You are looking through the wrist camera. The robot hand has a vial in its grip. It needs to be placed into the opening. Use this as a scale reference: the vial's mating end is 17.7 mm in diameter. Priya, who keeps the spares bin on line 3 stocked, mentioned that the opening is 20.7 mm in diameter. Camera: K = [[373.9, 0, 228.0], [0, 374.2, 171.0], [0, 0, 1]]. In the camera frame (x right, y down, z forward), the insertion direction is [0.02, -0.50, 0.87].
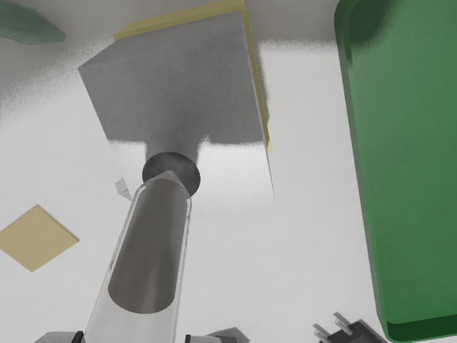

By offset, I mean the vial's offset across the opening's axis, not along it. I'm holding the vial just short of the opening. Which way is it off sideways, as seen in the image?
Left.

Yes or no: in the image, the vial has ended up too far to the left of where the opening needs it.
Yes

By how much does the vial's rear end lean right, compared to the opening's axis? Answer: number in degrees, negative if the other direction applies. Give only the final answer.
2

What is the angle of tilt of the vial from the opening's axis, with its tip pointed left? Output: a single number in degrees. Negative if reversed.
2

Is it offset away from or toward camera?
Toward

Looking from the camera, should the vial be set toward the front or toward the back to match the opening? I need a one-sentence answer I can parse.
It should be set toward the back.
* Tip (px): [169, 175]
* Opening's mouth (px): [171, 177]
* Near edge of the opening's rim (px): [178, 153]
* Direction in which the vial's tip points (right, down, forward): [-0.01, -0.51, 0.86]
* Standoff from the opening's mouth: 3.4 mm
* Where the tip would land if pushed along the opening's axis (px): [171, 170]
